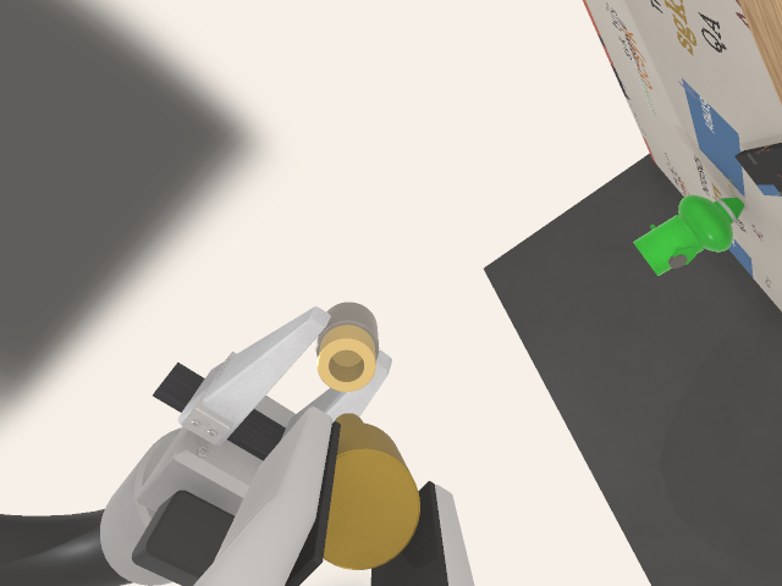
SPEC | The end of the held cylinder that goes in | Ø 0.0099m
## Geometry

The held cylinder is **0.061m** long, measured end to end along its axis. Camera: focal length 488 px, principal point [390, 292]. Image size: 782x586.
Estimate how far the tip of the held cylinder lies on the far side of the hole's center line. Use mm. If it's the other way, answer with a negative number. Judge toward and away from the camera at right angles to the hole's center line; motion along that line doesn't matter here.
6.8
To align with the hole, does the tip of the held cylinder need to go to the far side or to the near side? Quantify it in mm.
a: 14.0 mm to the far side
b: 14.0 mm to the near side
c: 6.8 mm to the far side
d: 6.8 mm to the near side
d
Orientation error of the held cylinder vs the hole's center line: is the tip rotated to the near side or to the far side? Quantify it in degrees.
21 degrees to the far side
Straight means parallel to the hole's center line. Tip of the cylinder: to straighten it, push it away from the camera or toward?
Toward
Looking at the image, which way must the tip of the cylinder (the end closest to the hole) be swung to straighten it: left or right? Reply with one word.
right
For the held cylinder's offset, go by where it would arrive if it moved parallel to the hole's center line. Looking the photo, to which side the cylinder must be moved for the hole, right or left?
Left
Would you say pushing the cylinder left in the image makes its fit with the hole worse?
No
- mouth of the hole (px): [346, 366]
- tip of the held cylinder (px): [348, 429]
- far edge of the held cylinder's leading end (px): [347, 446]
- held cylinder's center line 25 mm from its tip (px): [352, 452]
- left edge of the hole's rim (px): [328, 365]
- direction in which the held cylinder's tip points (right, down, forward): [-0.13, 0.05, 0.99]
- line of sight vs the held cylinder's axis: 13 degrees
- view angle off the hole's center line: 26 degrees
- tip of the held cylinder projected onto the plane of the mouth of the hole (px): [350, 383]
